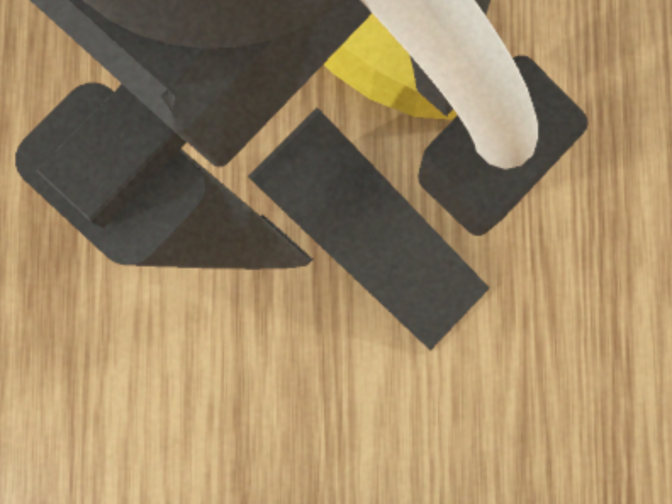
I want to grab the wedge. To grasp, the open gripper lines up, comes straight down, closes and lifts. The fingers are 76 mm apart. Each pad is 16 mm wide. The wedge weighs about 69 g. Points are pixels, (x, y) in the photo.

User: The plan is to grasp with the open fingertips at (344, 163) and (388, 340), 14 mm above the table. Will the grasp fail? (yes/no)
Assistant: yes
